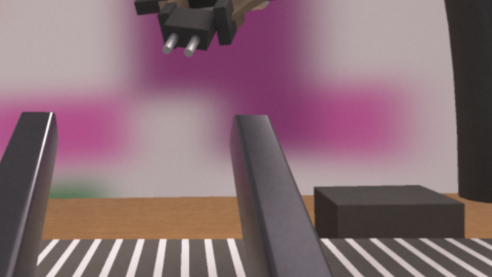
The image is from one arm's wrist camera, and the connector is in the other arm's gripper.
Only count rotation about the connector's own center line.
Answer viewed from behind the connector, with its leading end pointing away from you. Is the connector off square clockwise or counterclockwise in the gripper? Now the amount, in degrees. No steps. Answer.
counterclockwise, 13°
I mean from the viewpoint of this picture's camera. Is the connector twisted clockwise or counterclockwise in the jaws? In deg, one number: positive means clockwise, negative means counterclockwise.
13
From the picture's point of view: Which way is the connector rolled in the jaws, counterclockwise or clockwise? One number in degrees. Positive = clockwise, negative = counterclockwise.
13
